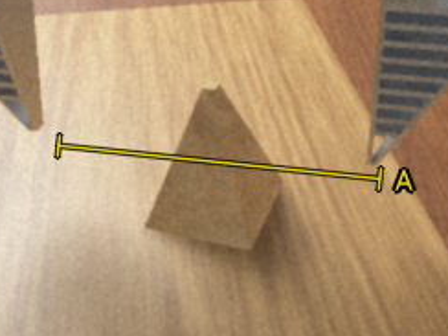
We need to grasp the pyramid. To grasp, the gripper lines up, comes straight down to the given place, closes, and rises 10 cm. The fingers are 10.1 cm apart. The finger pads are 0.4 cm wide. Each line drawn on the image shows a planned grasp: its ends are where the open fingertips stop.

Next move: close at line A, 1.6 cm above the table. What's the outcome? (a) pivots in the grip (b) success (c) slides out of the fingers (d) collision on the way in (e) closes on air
b
